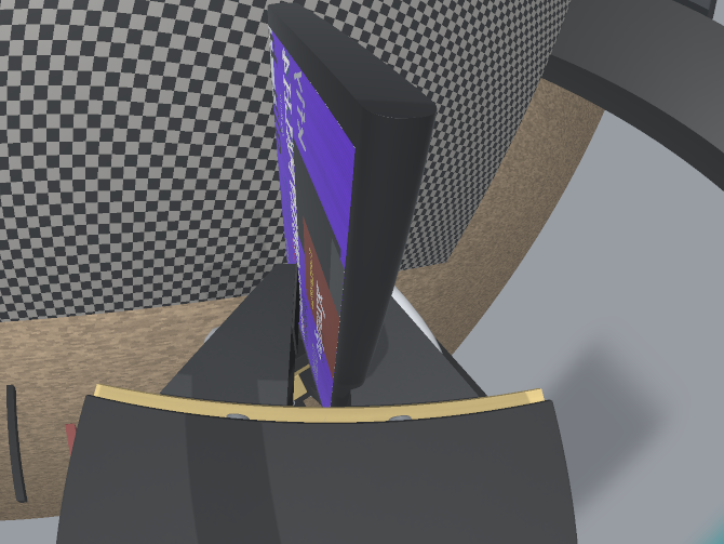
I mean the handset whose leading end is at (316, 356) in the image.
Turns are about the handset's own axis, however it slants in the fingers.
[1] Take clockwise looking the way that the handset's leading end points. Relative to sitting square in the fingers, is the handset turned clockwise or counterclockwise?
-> counterclockwise

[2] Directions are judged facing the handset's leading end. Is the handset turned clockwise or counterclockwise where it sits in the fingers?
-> clockwise

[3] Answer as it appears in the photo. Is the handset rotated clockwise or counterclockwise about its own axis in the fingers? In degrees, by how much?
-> counterclockwise, 16°

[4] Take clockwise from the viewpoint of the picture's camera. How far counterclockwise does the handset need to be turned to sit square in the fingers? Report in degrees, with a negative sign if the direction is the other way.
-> -16
